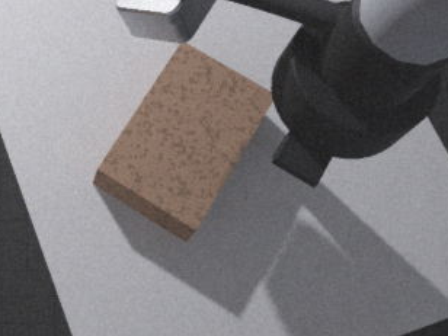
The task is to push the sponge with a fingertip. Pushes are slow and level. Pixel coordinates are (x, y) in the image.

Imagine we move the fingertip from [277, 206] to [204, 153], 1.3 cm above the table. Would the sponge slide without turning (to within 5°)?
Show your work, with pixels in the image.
In the image, it goes mostly left.
The center of mass is at [184, 139].
The push's line passes through the center of mass.
Pushing left, through the center of mass, slides it with almost no turn.
Answer: Yes
